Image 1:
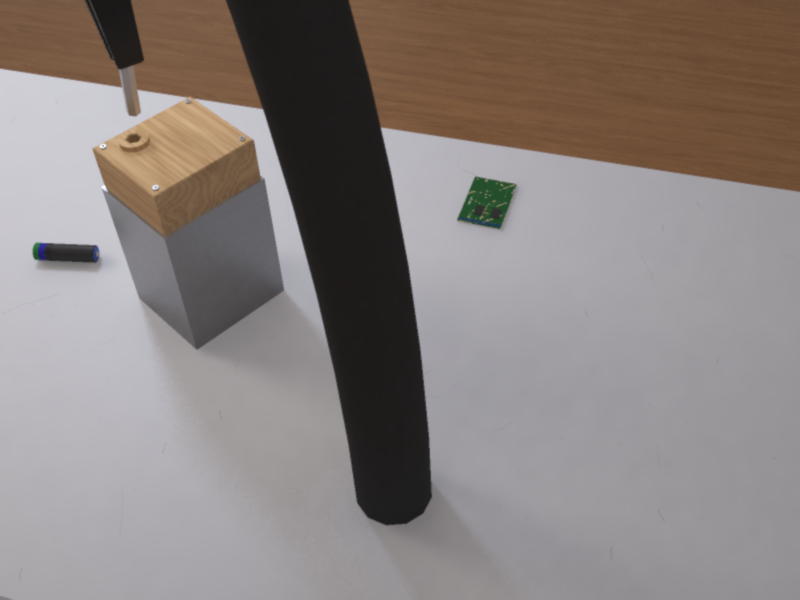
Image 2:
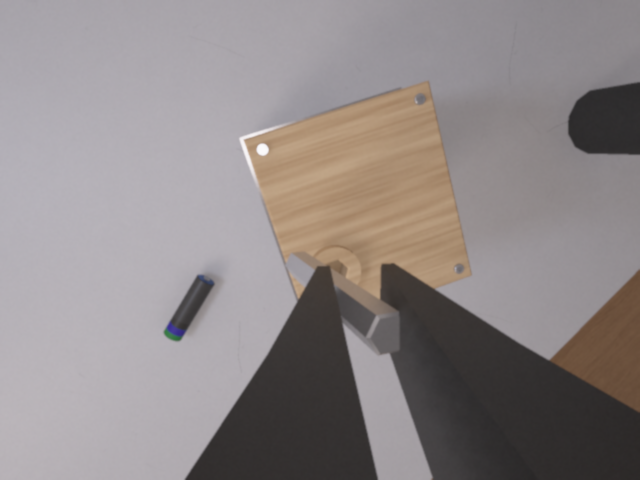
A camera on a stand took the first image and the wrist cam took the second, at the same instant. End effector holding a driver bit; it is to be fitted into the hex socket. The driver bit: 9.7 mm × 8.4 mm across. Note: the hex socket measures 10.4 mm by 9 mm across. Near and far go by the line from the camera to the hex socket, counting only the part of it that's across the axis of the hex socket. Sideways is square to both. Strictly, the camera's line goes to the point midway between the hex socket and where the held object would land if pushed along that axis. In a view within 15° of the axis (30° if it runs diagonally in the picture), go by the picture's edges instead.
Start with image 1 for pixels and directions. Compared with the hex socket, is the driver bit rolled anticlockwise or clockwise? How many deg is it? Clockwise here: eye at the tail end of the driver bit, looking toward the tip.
15° clockwise

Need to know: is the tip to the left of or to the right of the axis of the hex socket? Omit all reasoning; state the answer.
Right

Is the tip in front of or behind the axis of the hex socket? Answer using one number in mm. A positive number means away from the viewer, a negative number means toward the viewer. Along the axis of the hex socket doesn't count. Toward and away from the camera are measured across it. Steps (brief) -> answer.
Image 1: tip at [133, 112], hex socket at [133, 138]
Image 2: tip at [298, 263], hex socket at [335, 273]
Let g be the gap along the axis, d the offset away from image 1's camera, and s the offset to the right in image 1
s ≈ 5.0 mm
In image 1 it looks 16.1 mm out along the axis: 0.81 g + 0.58 d = 16.1
In image 2 it looks -10.1 mm out along the axis: 0.35 g - 0.59 d - 0.73 s = -10.1
Solving: g = 8.5 mm, d = 15.9 mm
Answer: +15.9

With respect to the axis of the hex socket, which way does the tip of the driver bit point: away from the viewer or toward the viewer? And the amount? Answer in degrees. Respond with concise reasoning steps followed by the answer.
If it were straight, the driver bit would be seen about 56° from end-on
It's seen about 47° from end-on
Its tail end leans 56 - 47 = 9° toward the viewer, so its tip points away from the viewer
Answer: 9° away

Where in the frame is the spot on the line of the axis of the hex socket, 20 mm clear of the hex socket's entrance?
[126, 113]

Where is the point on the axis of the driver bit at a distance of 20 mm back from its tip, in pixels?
[130, 89]

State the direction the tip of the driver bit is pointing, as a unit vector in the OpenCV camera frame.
[-0.10, 0.58, 0.81]

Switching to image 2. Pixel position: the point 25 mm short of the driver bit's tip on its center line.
[320, 280]

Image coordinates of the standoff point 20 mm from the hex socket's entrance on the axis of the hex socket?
[346, 290]

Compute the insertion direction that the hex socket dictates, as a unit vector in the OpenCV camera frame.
[-0.15, -0.22, 0.96]

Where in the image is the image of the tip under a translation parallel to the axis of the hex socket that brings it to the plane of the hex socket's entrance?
[295, 257]

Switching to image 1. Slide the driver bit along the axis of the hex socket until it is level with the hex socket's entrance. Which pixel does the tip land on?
[136, 122]
